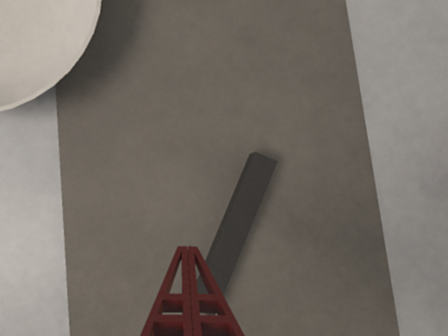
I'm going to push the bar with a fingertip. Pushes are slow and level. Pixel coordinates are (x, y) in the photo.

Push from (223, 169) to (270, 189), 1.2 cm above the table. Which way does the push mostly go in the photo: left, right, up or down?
right

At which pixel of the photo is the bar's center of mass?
(233, 230)

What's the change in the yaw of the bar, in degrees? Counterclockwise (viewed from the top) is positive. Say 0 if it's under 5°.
-23
